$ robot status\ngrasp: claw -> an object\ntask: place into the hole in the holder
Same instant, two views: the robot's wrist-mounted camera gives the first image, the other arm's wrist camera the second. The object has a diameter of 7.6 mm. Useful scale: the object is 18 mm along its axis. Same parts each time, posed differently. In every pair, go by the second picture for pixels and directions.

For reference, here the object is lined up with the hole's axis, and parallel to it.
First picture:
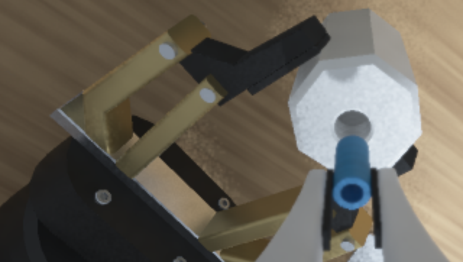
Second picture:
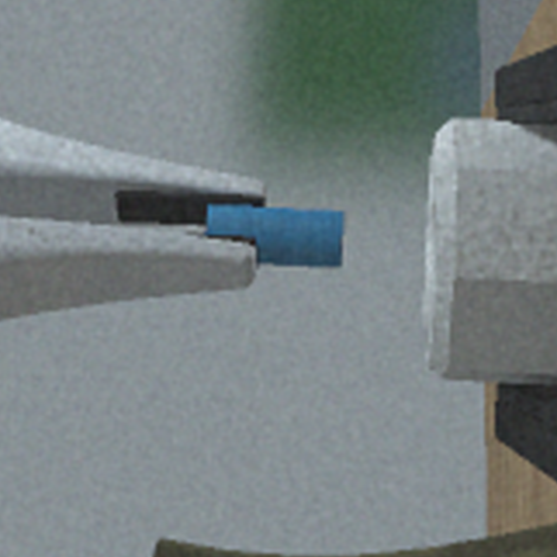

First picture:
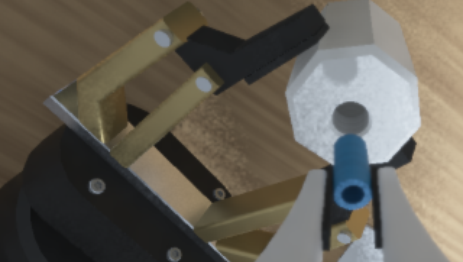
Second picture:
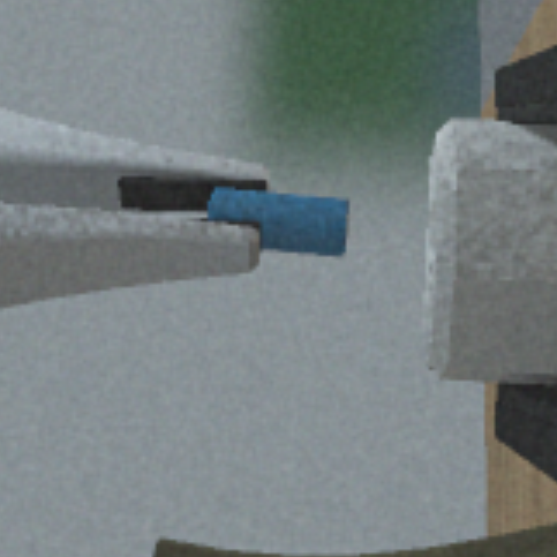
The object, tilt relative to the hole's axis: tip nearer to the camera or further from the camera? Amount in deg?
0.7° nearer

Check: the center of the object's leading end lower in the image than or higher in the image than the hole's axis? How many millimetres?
1 mm higher
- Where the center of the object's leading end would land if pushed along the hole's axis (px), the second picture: x=432, y=232
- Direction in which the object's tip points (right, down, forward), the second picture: [0.98, 0.08, -0.16]
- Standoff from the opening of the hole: 11 mm
